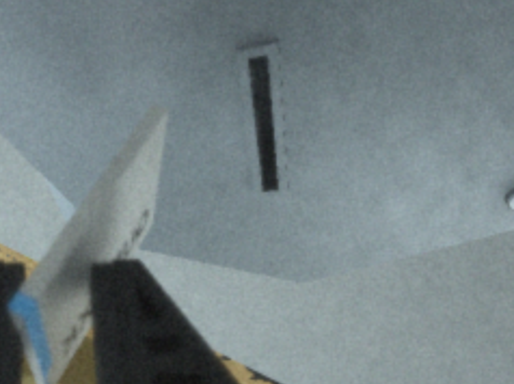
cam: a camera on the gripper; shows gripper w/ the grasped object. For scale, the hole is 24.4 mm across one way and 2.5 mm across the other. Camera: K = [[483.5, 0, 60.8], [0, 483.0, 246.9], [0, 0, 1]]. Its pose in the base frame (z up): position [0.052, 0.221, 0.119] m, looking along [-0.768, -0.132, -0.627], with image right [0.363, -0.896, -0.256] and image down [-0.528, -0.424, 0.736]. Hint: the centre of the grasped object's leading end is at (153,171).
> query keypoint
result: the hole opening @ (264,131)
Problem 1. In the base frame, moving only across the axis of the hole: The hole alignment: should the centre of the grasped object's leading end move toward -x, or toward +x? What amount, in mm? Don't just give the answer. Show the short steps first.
Move to the right ≈ 15.2 mm, along [0.51, -0.86, 0.00]
Move away from the viewer ≈ 1.2 mm, along [-0.86, -0.51, 0.00]
x: 15.2 × 0.51 + 1.2 × -0.86 = 6.7 mm
Answer: 6.7 mm +x
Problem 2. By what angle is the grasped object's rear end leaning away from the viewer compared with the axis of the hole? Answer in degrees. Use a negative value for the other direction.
6
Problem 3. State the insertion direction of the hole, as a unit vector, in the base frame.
[0.00, 0.00, -1.00]
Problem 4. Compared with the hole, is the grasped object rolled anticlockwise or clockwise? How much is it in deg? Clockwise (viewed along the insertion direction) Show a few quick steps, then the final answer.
Across its leading end, its midline runs from (146,169) to (159,174)
Matched to the hole, that would run from (146,170) to (159,172)
So it's rolled about 20° clockwise
Answer: 20° clockwise
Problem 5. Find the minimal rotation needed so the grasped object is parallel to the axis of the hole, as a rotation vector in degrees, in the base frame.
[12, 14, 0]
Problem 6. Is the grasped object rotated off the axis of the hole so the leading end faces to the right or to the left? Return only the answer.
Right
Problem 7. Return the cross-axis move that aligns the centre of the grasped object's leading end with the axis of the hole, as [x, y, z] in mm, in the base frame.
[6.7, -13.7, 0.0]
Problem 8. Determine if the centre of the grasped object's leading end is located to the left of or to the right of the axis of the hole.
Left
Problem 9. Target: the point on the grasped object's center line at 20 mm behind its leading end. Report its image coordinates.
(84,278)
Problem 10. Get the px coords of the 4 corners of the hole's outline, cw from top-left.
(247,58), (267,54), (278,190), (262,192)
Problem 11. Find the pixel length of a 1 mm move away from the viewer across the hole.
5.6
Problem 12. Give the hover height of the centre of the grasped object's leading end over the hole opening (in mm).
12.4
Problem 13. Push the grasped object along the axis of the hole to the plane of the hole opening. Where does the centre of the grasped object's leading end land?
(163,121)
